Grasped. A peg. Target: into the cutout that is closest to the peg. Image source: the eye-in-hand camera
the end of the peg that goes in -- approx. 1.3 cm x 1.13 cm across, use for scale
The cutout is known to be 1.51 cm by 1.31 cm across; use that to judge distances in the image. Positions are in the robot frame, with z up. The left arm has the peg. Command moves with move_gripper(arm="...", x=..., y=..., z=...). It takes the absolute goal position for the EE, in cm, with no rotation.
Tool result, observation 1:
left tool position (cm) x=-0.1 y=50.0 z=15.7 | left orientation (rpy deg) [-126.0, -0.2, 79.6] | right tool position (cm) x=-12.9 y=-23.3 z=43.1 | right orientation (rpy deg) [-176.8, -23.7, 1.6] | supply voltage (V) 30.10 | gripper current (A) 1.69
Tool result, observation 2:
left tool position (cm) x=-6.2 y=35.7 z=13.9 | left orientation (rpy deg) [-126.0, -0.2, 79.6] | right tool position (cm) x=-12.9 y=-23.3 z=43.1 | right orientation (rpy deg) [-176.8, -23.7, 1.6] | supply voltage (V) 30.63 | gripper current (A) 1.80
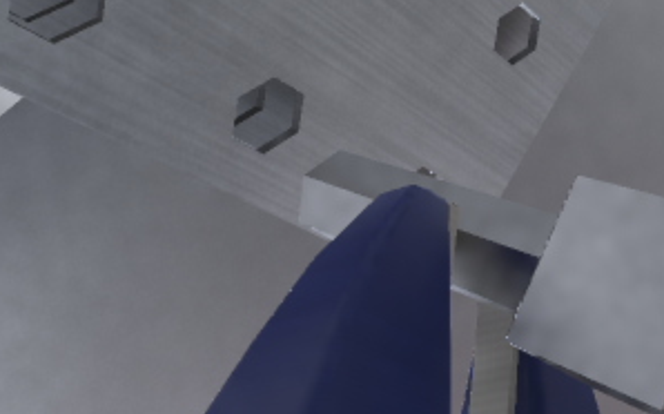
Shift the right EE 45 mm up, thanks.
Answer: move_gripper(arm="right", x=-12.9, y=-23.3, z=47.6)
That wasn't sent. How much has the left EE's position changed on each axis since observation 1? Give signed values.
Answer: x=-6.1 y=-14.3 z=-1.8
